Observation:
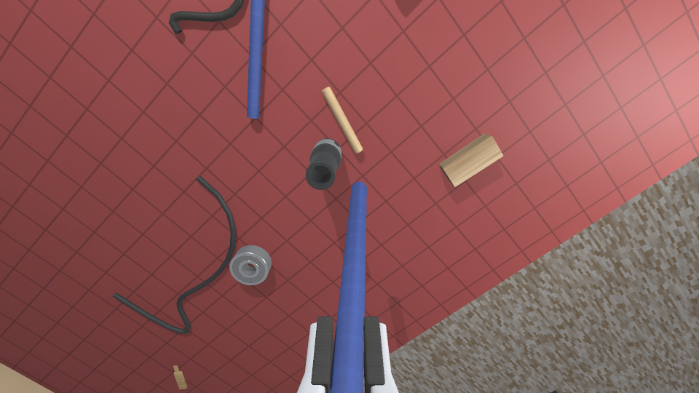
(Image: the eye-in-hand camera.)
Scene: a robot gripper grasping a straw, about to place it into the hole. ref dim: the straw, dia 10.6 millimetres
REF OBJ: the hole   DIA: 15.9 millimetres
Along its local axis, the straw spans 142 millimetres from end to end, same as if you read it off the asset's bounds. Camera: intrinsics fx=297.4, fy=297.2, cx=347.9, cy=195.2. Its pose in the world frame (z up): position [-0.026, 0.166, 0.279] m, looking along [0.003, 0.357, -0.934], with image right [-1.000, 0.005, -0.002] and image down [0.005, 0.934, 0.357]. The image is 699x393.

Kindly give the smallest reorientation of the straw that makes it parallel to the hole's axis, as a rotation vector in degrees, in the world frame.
[9, -4, 0]
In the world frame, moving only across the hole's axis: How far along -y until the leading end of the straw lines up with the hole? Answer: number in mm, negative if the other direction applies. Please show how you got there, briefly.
Move right ≈ -27.8 mm, along [-0.99, 0.11, 0.00]
Move to the far side ≈ -2.8 mm, along [0.11, 0.99, 0.00]
y: -27.8 × 0.11 + -2.8 × 0.99 = -5.8 mm
Final answer: 5.8
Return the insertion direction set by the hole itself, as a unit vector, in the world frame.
[0.00, 0.00, -1.00]
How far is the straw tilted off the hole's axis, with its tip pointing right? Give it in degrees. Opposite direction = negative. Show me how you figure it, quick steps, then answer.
Tip at (359, 188)
50 mm back along its center line: (356, 232)
If it were straight, that would be at (362, 220)
The difference has a component of 4.2 px left
At about 1.87 px/mm, that's 4.2 / 1.87 = 2.2 mm
Its rear end leans asin(2.2 / 50) = 3° that way, so its tip points right
Final answer: 3
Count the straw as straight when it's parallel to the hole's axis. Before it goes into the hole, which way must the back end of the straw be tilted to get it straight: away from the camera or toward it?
The back end must be tilted 10° toward the camera.
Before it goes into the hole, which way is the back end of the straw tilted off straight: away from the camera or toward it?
The back end is tilted 10° away from the camera.
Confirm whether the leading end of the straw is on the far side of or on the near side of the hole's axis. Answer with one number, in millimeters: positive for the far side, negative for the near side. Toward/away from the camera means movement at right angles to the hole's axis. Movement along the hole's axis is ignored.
2.8
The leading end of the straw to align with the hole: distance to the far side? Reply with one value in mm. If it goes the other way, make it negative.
-2.8
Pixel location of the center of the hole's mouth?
(320, 176)
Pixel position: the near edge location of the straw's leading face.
(360, 181)
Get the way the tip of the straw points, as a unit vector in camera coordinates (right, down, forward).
[0.06, -0.50, 0.86]
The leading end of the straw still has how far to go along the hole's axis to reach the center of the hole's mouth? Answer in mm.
10.3 mm
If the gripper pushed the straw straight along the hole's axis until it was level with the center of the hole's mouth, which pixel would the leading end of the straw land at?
(358, 183)
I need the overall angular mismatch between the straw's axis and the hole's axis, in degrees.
10 degrees
